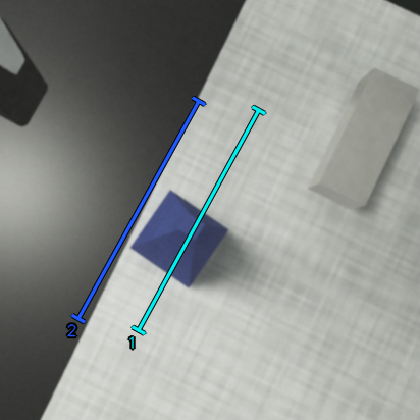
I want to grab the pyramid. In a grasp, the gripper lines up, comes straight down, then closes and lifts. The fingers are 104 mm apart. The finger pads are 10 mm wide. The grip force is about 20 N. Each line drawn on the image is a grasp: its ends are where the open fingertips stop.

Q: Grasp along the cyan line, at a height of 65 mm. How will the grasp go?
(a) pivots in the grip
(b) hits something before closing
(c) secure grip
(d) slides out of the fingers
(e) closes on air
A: c
